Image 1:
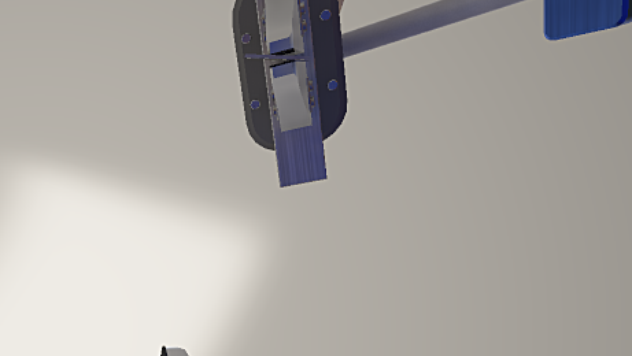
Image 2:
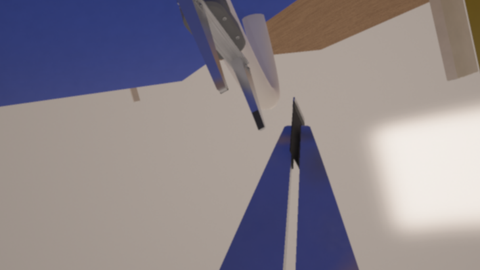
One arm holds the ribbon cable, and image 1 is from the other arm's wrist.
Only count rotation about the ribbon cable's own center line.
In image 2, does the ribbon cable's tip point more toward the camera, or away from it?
away
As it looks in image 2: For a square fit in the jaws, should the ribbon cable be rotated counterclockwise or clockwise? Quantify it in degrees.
18° clockwise
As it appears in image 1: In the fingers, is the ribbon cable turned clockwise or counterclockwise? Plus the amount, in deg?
18° clockwise
